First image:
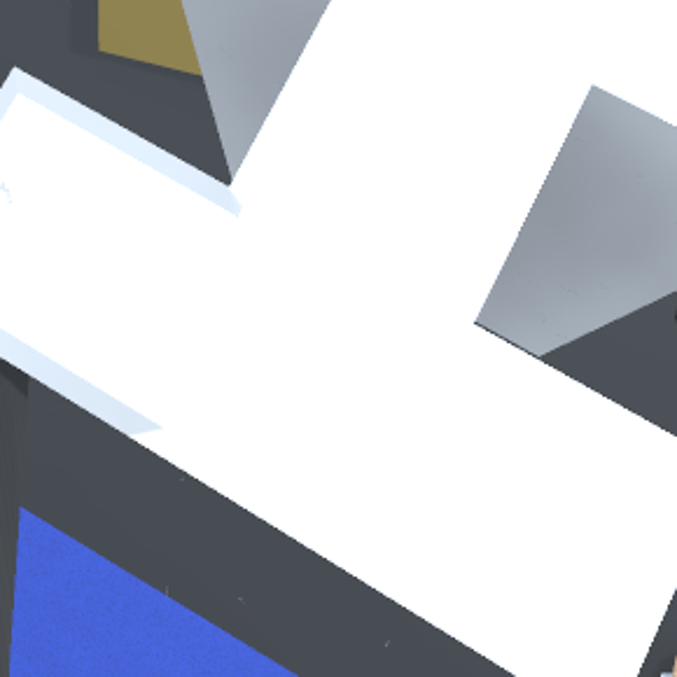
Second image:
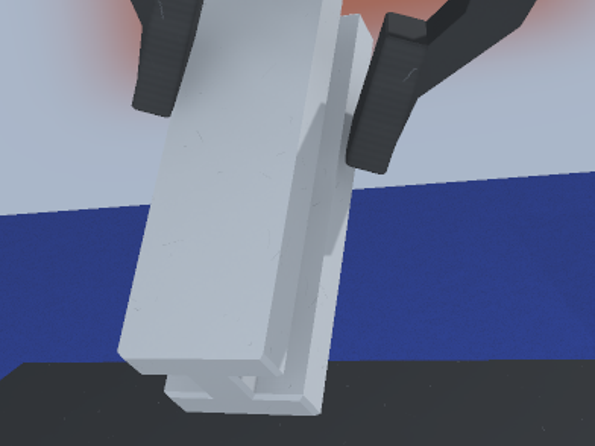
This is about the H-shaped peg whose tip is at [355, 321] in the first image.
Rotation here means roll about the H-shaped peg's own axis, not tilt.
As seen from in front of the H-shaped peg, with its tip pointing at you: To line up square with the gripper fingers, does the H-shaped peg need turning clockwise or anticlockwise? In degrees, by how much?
clockwise, 31°
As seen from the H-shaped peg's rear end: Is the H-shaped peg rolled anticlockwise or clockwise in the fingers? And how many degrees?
clockwise, 31°
